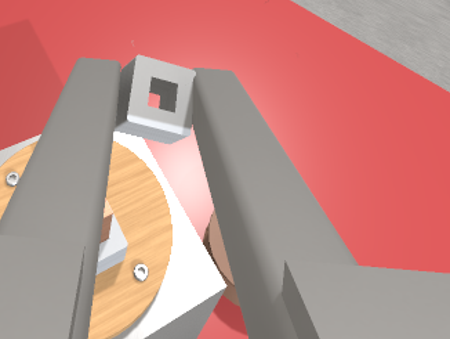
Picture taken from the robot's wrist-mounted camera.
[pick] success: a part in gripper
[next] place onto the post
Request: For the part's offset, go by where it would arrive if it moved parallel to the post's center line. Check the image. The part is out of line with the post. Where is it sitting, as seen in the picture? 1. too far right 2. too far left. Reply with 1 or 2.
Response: 1
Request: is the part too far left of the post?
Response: no
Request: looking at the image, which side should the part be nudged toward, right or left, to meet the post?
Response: left
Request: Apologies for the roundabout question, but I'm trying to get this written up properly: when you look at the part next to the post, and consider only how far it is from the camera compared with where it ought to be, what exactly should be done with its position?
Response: Move it closer to the camera
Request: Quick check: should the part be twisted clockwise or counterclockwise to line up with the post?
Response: counterclockwise
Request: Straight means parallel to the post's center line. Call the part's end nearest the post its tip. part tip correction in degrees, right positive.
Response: 17.3
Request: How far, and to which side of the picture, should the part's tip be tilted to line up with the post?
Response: 17.3° to the right
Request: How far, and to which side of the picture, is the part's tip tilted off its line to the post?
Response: 17.3° to the left
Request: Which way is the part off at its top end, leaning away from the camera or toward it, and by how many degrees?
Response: Toward the camera, 16.8°
